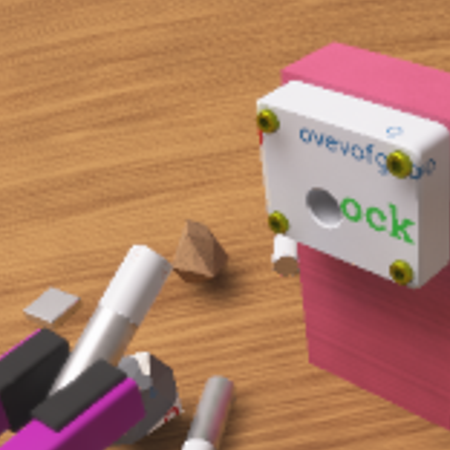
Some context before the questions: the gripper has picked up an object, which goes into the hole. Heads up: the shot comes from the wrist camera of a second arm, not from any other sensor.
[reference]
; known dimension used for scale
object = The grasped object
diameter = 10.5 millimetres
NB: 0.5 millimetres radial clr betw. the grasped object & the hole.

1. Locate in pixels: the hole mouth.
[323, 208]

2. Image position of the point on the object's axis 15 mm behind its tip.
[120, 313]

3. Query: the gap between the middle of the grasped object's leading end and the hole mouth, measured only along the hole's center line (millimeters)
56.5

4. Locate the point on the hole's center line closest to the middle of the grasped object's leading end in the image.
[171, 320]

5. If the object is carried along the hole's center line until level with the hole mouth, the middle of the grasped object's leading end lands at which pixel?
[314, 148]

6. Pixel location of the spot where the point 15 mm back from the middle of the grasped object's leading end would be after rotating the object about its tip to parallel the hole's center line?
[104, 290]

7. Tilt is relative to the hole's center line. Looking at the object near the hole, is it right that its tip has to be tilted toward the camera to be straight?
No

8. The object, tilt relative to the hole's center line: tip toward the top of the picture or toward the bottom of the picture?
Up

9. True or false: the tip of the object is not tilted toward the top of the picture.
False

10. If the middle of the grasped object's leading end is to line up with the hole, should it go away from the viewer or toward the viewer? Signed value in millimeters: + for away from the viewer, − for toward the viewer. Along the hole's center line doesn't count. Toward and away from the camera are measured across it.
+10.9

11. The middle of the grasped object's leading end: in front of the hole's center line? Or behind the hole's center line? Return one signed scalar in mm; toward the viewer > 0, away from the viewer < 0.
+10.9
